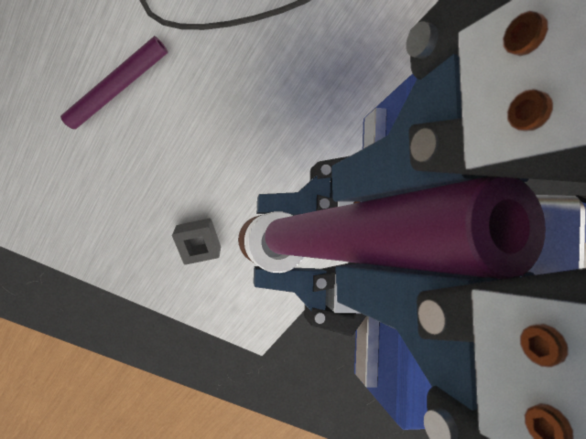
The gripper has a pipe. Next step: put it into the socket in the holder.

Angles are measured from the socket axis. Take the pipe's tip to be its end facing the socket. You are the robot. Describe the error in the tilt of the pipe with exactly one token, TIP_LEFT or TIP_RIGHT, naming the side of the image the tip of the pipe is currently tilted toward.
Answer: TIP_LEFT
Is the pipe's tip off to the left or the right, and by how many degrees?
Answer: The left, 5°
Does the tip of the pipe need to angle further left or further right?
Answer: Further right
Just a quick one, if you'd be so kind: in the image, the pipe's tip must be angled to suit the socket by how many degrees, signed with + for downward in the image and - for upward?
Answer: -2°
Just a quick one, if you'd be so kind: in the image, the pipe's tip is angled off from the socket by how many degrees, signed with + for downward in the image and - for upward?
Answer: +2°
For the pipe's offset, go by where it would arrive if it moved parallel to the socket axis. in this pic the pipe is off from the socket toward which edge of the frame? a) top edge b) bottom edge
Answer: a
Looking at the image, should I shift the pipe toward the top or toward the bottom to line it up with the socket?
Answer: Shift it toward the bottom of the image.
